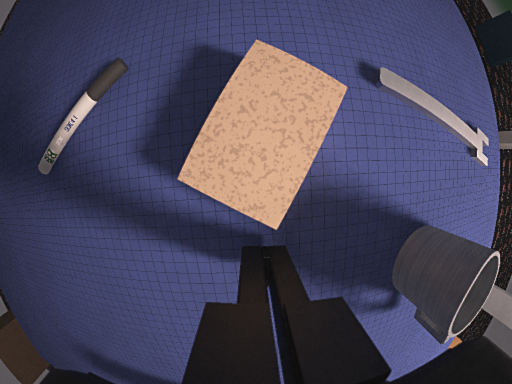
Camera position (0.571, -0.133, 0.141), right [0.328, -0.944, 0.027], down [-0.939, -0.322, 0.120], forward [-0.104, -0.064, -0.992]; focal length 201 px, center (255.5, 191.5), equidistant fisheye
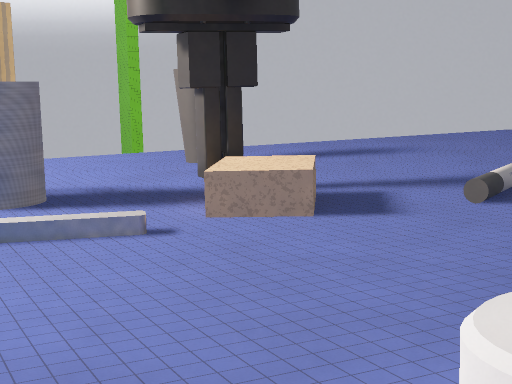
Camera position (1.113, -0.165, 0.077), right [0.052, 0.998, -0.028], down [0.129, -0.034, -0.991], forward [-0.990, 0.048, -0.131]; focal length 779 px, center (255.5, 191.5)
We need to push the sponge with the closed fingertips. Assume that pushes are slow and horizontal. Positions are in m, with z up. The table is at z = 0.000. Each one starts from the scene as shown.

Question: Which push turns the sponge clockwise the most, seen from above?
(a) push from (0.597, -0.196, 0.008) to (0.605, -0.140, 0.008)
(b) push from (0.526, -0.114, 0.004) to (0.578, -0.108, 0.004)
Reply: (b)
